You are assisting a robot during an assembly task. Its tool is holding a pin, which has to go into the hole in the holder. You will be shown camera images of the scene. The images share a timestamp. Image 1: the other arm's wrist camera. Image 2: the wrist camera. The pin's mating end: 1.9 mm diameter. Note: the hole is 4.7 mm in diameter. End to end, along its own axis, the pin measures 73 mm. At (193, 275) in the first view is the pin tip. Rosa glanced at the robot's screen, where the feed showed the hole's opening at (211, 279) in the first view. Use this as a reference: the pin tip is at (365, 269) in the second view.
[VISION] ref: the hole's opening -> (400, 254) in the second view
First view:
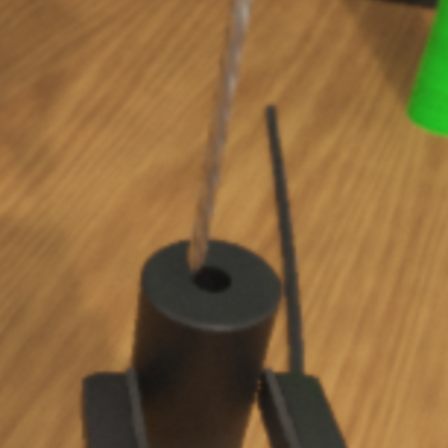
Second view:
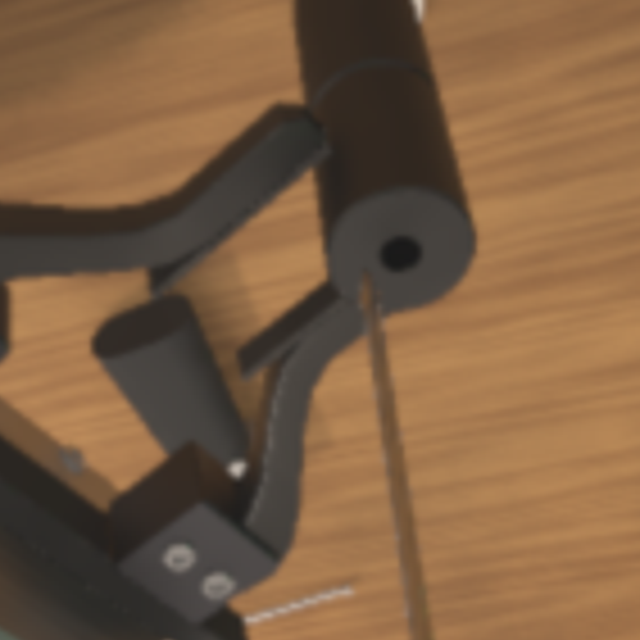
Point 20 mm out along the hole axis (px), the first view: (239, 130)
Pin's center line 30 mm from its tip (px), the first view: (237, 23)
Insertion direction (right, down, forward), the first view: [0.00, 0.73, 0.69]
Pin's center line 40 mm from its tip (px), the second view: (406, 539)
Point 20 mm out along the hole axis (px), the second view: (423, 371)
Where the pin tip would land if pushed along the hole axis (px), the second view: (362, 253)
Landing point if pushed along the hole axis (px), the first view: (190, 296)
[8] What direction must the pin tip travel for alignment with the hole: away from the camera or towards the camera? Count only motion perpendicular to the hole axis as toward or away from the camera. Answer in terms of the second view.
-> Away
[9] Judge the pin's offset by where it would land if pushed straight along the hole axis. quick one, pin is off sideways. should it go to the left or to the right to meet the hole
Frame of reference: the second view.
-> to the right
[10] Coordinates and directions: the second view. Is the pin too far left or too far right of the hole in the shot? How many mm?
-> Left, 4.0 mm
